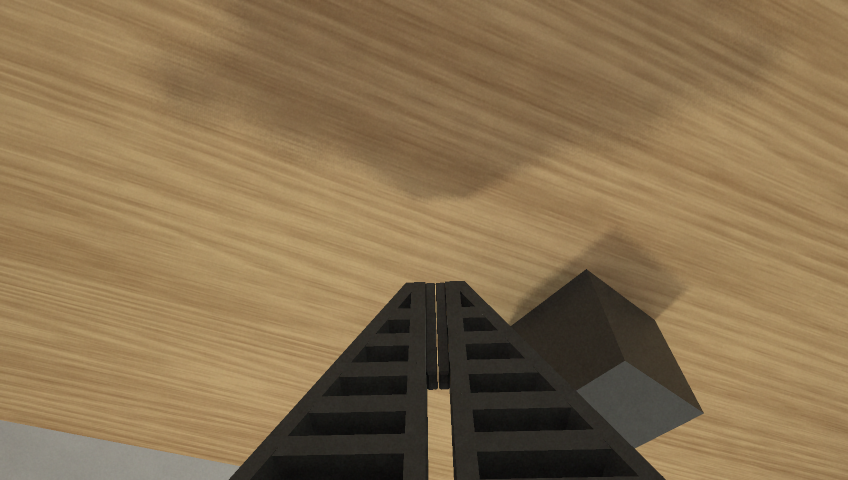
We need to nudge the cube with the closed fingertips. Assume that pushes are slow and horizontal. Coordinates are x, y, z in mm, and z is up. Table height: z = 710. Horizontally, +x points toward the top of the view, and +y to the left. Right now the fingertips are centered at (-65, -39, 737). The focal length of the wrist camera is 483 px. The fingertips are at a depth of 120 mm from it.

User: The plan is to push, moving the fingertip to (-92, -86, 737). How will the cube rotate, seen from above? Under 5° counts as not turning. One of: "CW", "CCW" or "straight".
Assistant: CW

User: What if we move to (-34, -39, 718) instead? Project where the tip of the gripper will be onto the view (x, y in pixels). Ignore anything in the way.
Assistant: (435, 141)

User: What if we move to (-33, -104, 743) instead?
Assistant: (770, 190)
